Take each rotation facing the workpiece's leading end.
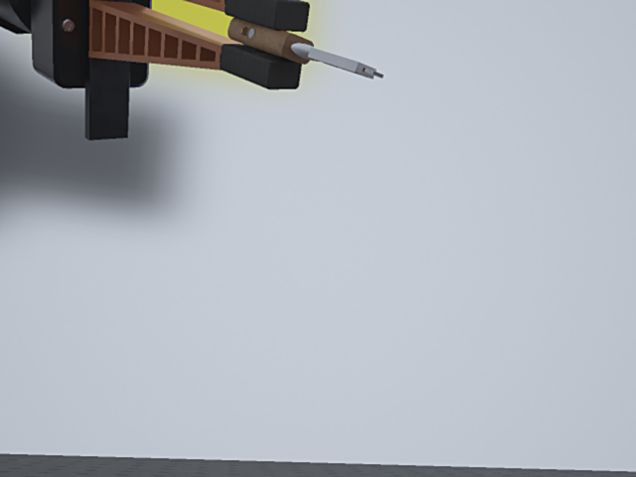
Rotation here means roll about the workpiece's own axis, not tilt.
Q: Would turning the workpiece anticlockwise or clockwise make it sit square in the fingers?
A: anticlockwise
